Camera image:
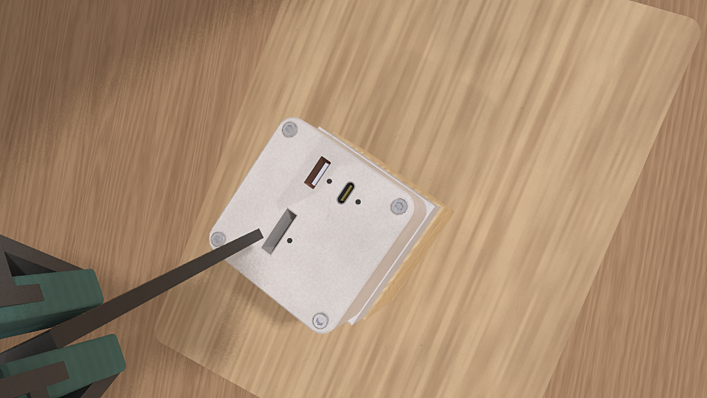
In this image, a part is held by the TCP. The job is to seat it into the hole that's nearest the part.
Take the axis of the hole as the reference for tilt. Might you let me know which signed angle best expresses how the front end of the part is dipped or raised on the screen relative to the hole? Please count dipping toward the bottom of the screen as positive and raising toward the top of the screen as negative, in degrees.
-11°

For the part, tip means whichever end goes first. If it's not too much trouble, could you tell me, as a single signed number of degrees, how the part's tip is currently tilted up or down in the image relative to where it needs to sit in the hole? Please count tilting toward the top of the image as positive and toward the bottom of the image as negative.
+11°

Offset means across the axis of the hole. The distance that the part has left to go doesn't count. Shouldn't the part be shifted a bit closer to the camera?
No

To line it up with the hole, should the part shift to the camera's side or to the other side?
the other side

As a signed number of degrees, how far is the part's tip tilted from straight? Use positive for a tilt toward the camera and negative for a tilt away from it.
-2°

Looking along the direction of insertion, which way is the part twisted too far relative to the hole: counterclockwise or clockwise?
clockwise

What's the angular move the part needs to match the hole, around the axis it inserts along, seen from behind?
31 degrees counterclockwise

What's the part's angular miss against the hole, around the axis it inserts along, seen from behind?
31 degrees clockwise

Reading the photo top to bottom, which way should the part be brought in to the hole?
Toward the top
